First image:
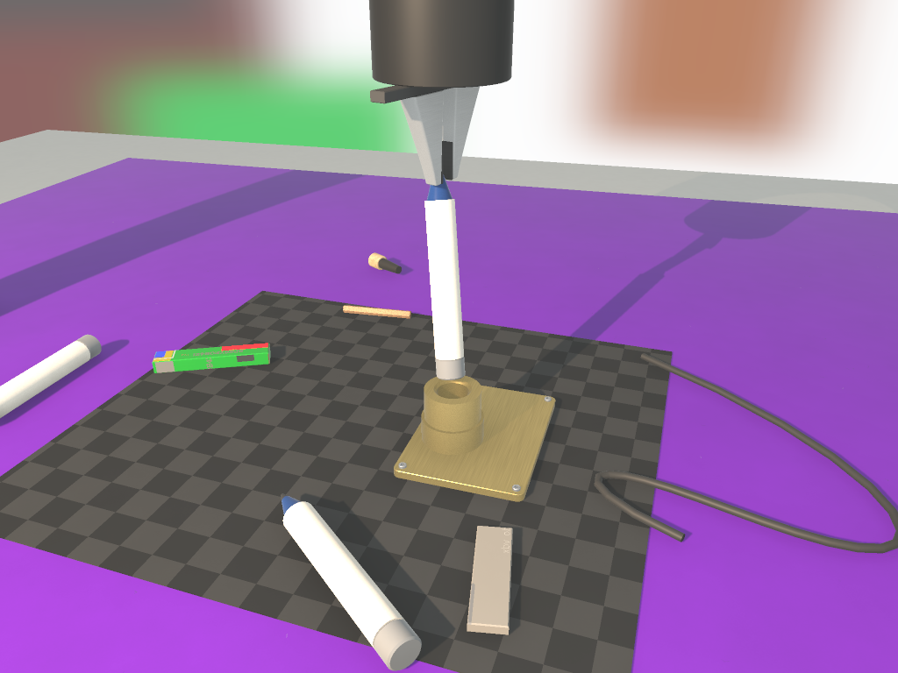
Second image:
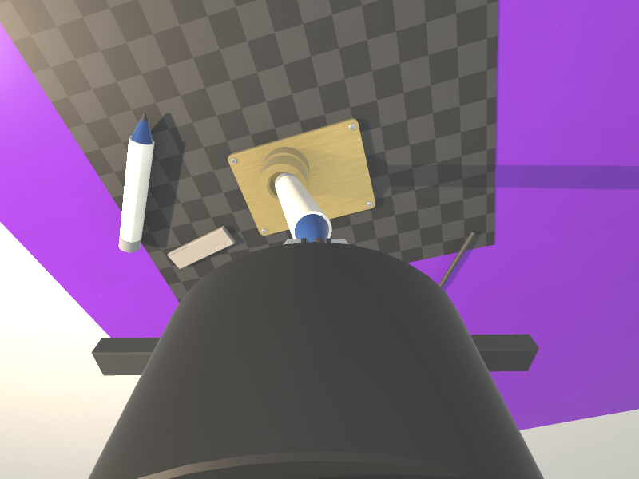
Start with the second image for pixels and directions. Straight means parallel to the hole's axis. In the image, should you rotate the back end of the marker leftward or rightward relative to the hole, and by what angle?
Leftward, 7°

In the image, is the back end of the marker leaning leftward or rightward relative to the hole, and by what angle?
Rightward, 7°

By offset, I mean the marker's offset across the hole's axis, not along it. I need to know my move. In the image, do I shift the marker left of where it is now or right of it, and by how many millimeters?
Left of it, 3.0 mm

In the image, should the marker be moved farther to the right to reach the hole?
No

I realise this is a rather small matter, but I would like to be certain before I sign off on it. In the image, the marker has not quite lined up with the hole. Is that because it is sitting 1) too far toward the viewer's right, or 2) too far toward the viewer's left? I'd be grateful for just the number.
1

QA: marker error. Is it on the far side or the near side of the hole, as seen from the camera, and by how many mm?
Near side, 4.9 mm

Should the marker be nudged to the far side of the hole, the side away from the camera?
Yes

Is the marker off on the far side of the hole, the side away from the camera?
No

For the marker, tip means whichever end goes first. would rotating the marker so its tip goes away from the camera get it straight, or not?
no

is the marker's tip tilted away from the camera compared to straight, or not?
yes
